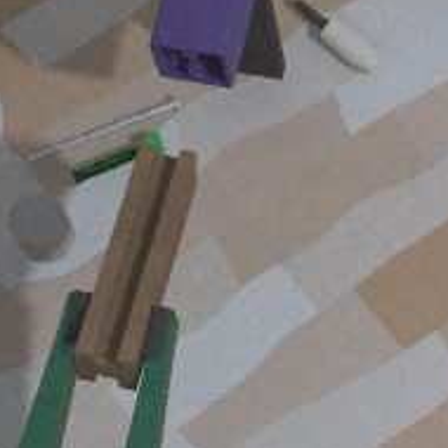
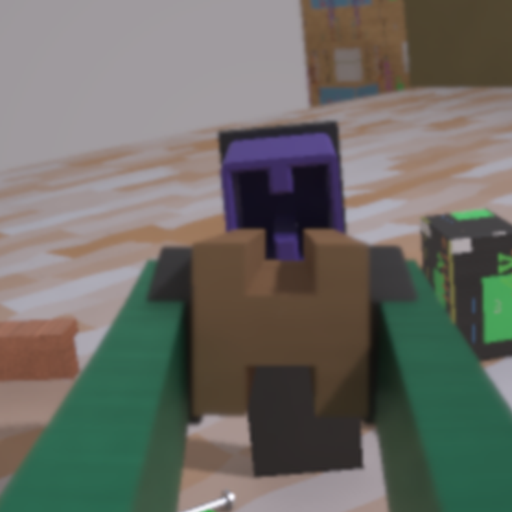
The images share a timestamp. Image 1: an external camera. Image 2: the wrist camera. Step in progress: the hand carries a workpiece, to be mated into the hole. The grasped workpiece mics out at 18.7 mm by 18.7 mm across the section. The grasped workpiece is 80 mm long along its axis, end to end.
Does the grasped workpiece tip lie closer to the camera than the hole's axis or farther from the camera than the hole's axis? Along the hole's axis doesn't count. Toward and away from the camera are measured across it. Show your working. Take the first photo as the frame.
Tip at [169, 162], hole at [191, 66]
Gap along the axis ≈ 33.4 mm
Pushed straight in, it lands at [192, 72]
Its miss has a component of 6.1 px farther from the camera
Scale that way ≈ 1.18 px/mm
Offset = 6.1 / 1.18 = 5.2 mm
Final answer: Farther
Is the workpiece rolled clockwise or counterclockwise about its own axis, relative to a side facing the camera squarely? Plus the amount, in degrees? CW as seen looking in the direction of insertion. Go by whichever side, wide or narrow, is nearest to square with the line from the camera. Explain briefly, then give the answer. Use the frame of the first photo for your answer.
Across its tip, its midline runs from [142, 156] to [197, 168]
Square to the camera, that would run from [142, 153] to [196, 170]
So it's rolled about 10° counterclockwise
Final answer: 10° counterclockwise
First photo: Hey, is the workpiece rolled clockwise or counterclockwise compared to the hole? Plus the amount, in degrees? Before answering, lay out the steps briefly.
Across its tip, its midline runs from [142, 156] to [197, 168]
Matched to the hole, that would run from [142, 157] to [197, 166]
So it's rolled about 5° clockwise
Final answer: 5° clockwise
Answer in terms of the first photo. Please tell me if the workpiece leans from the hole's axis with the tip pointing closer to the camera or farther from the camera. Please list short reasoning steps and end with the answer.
If it were straight, the workpiece would be seen about 69° from end-on
It's seen about 58° from end-on
Its tail end leans 69 - 58 = 11° closer to the camera, so its tip points farther from the camera
Final answer: Farther
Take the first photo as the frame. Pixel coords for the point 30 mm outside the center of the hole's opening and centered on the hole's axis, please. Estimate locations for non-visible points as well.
[171, 147]
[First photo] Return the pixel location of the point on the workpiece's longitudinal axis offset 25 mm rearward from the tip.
[150, 224]
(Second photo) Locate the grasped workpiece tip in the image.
[284, 279]
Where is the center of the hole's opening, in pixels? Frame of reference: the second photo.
[283, 216]
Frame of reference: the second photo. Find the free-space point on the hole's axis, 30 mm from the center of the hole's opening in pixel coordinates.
[284, 248]
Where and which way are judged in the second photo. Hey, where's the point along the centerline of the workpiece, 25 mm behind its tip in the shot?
[283, 290]
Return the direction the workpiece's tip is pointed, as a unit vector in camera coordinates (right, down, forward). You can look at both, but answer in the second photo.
[0.02, 0.01, 1.00]
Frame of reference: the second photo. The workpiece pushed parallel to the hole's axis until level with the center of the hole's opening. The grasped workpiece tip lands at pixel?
[283, 239]
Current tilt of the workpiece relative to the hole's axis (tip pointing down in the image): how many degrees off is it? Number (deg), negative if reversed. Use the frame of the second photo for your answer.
11
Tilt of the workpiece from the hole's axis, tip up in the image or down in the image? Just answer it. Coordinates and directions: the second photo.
Down
